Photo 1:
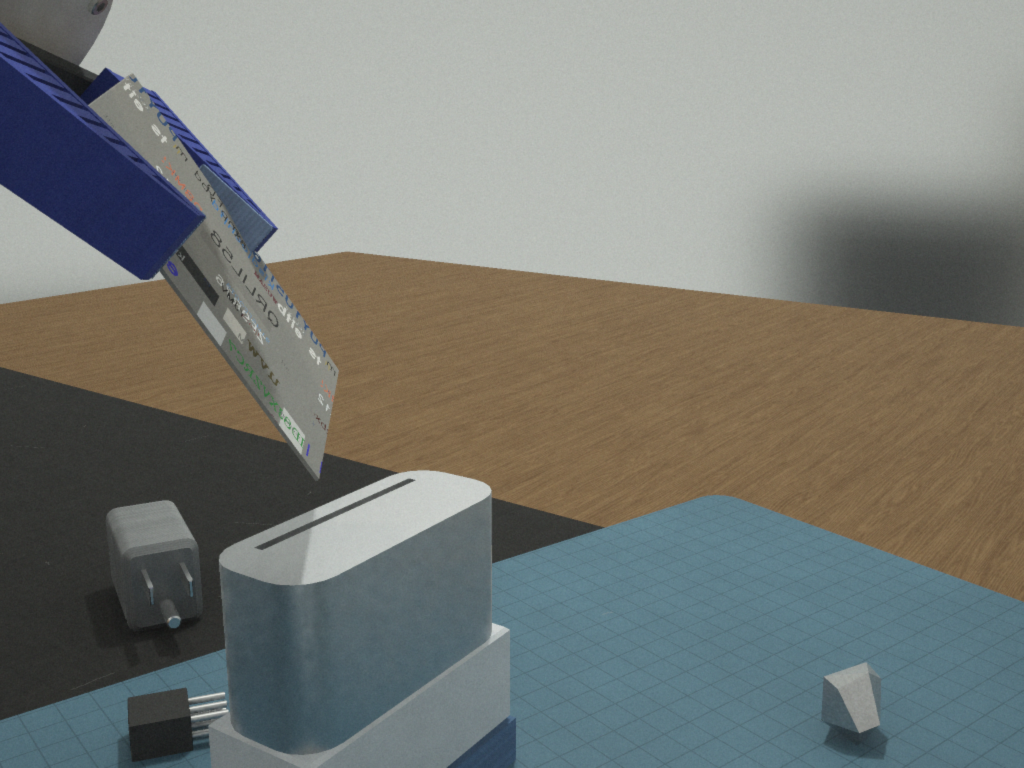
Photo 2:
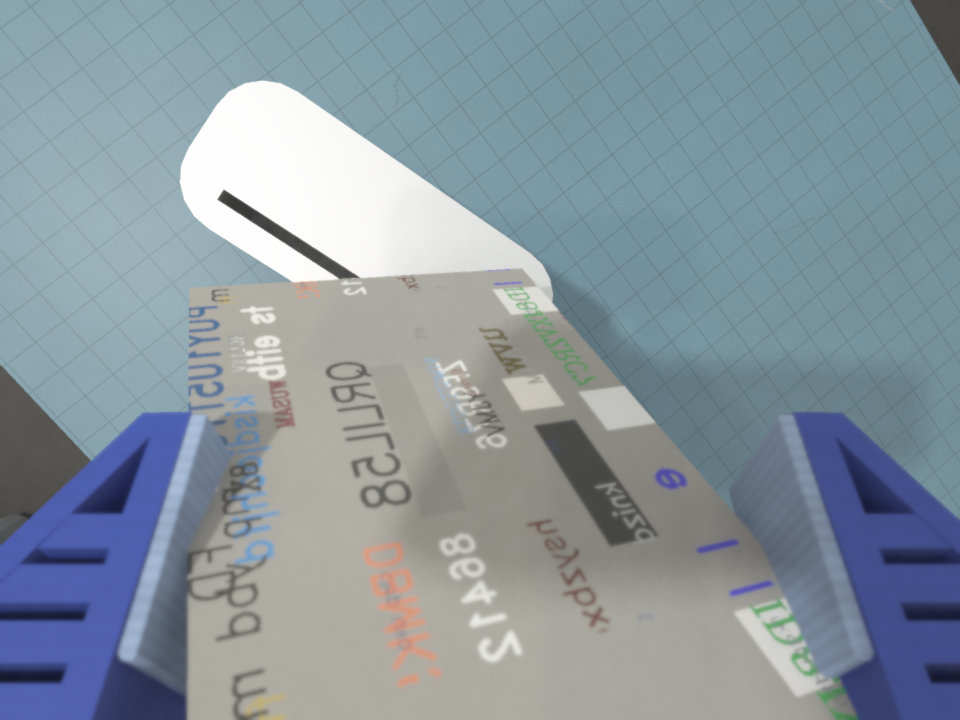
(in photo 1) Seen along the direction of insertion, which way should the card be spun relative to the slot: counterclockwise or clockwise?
It should be spun clockwise.
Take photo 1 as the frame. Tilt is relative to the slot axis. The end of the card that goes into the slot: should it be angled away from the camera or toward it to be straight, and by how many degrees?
Toward the camera, 8°
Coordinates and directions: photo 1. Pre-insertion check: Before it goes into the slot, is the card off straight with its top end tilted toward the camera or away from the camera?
Its top end is tilted 8° toward the camera.
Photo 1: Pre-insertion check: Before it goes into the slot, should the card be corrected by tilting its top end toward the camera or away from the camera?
Its top end should be tilted 8° away from the camera.
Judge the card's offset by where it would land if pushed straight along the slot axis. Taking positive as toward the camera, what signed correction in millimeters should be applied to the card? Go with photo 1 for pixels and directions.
-4.6 mm
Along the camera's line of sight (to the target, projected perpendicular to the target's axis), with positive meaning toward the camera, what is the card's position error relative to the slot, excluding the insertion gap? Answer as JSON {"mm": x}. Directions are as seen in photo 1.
{"mm": 4.6}
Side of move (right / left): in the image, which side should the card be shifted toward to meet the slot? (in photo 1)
Right
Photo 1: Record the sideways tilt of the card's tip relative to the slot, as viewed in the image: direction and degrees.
Right, 30°
